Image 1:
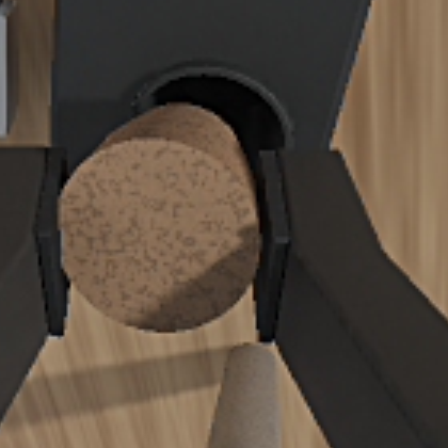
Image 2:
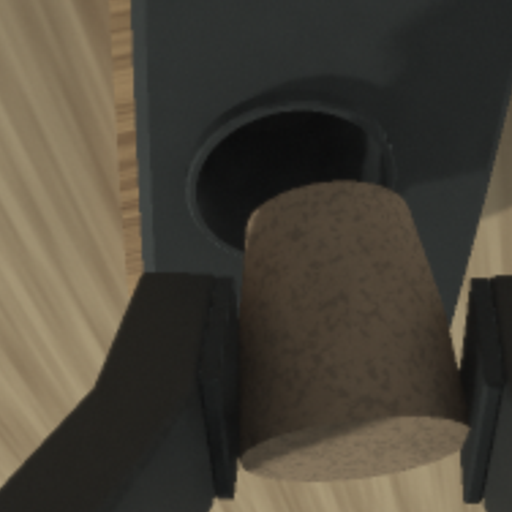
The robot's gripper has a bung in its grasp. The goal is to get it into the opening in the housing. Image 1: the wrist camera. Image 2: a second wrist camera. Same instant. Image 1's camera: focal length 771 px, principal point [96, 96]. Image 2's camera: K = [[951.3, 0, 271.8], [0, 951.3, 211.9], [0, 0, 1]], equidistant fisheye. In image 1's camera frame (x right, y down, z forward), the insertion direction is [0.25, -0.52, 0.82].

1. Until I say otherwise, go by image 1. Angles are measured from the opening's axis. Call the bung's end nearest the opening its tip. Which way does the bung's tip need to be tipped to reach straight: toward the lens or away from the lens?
Toward the lens, by 18.3°.
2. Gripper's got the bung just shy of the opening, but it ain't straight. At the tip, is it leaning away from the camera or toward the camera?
Away
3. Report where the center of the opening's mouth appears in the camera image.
[208, 139]
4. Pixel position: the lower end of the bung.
[180, 164]
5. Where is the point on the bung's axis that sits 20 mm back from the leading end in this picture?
[165, 206]
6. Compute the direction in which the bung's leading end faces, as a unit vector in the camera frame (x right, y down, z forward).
[0.21, -0.23, 0.95]
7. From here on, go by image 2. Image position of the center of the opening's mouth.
[292, 189]
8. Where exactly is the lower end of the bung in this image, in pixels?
[328, 224]
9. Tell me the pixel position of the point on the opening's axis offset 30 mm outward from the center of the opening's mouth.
[324, 354]
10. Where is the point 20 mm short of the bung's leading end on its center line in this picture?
[346, 364]
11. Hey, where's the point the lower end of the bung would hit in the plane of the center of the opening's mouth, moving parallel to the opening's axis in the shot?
[319, 184]
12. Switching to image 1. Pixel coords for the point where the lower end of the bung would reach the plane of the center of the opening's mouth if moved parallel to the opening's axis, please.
[187, 137]
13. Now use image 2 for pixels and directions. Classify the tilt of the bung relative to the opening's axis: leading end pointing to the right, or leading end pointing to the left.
Right
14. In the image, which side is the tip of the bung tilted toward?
Right
